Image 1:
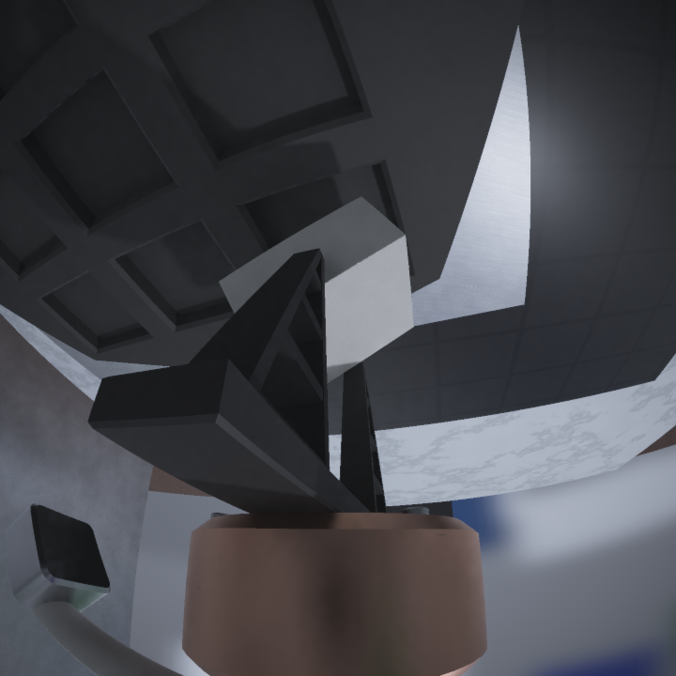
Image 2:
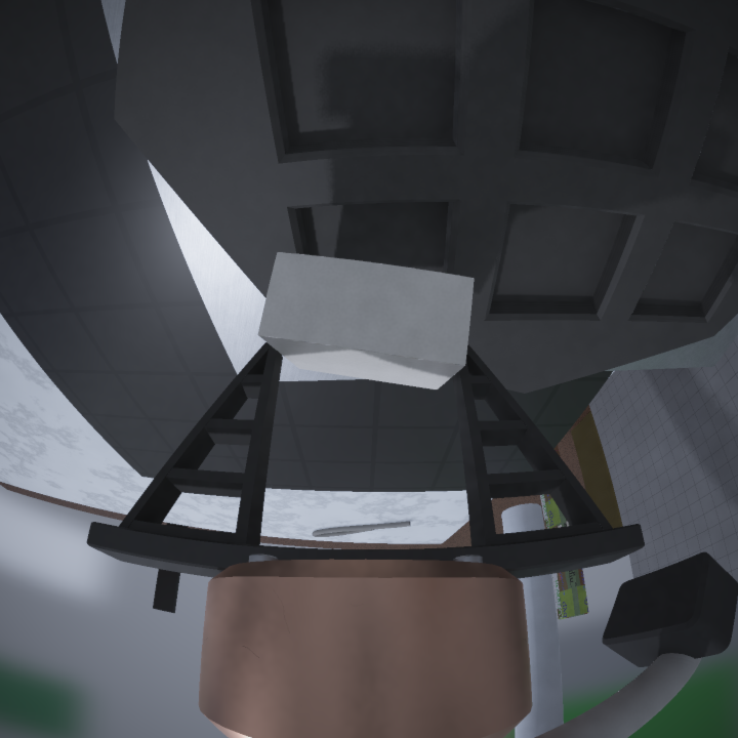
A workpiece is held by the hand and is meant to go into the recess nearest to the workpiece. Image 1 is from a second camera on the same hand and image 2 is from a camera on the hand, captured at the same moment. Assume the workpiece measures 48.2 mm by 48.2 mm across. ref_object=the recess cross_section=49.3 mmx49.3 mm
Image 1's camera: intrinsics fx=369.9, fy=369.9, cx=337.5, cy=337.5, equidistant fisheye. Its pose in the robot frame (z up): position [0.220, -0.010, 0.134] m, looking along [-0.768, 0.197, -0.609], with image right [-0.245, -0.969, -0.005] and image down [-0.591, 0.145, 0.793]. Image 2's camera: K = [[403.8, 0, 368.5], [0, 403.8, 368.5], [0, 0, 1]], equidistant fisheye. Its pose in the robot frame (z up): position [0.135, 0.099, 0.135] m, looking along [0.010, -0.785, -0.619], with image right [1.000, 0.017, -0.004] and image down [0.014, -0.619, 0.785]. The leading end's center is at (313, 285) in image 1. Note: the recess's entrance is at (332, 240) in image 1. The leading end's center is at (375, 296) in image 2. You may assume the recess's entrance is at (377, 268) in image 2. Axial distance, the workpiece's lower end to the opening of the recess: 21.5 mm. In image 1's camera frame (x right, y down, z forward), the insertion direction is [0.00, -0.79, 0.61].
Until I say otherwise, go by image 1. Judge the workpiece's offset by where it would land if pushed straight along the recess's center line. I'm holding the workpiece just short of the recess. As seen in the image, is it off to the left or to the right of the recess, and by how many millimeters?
To the left, 5.8 mm
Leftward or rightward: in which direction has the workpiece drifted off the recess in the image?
Leftward
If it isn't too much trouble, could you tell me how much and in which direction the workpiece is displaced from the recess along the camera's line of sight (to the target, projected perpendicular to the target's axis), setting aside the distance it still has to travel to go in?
2.7 mm away from the camera
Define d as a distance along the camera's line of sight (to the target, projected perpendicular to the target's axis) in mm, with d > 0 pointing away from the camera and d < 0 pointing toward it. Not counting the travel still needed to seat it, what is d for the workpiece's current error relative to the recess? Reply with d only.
2.7
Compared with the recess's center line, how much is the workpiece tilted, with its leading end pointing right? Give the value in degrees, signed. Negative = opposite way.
-30
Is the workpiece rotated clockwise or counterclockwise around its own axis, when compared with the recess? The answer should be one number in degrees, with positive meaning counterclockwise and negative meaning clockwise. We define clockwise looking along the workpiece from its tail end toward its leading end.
-4
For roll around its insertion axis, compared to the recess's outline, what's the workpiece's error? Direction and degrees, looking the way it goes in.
Clockwise 4°
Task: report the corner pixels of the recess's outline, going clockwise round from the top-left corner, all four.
(242, 207), (380, 165), (409, 272), (296, 298)
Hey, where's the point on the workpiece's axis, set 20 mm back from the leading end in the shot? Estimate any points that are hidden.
(343, 326)
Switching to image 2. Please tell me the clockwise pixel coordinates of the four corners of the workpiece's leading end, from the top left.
(277, 251), (474, 277), (444, 329), (310, 309)
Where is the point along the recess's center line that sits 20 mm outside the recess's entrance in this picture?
(377, 308)
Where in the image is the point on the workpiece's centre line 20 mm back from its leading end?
(365, 362)
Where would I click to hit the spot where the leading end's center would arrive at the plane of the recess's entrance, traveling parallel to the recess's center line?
(375, 253)
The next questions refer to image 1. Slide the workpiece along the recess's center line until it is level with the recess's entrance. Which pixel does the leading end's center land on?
(316, 245)
